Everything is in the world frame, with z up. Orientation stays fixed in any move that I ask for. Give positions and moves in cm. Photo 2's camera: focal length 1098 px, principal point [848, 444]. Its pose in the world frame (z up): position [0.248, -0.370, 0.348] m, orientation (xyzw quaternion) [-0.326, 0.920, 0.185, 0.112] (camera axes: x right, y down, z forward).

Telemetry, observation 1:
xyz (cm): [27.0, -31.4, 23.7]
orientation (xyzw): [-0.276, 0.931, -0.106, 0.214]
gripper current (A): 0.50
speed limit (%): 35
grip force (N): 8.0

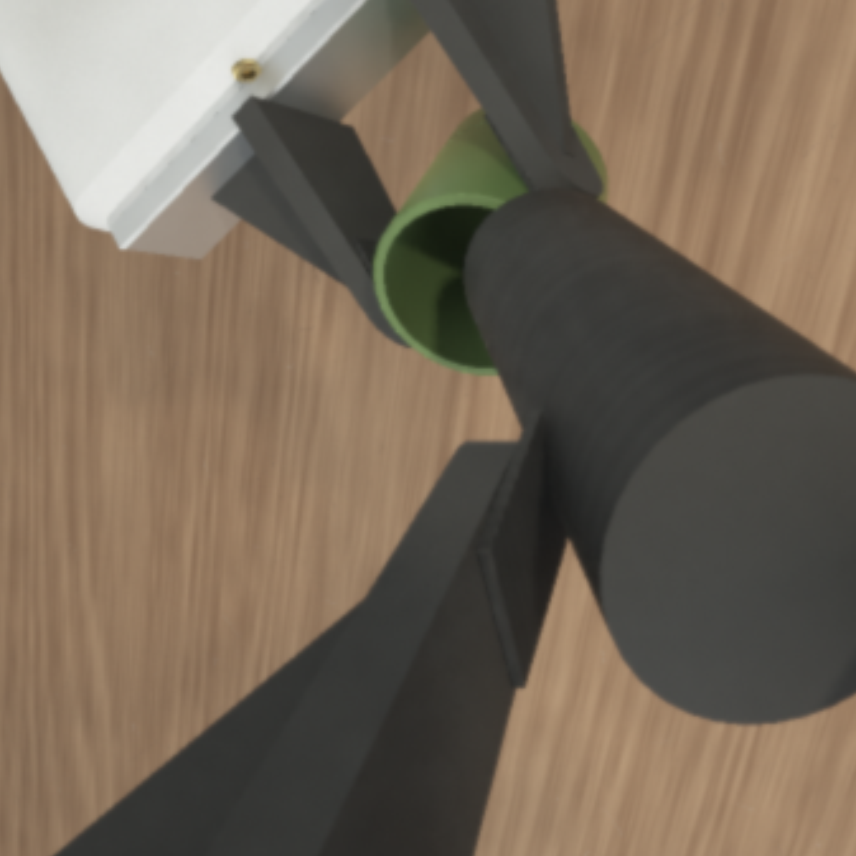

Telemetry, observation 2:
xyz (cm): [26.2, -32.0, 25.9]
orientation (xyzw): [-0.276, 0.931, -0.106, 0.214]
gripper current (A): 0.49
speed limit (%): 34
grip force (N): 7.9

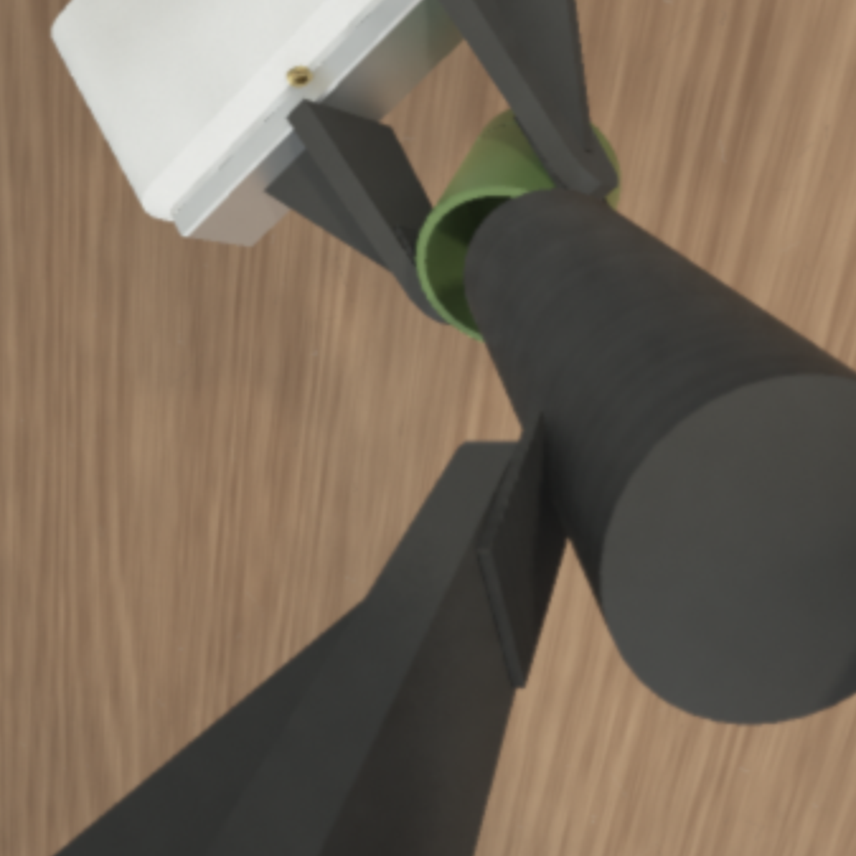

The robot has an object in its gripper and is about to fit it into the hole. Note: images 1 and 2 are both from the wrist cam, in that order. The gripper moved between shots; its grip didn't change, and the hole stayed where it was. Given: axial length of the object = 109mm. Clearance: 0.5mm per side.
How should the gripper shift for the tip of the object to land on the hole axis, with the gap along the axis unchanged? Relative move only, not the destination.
[0.5, 1.7, 0.3]

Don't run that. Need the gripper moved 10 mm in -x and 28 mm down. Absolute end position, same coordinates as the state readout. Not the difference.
[25.2, -32.0, 23.1]
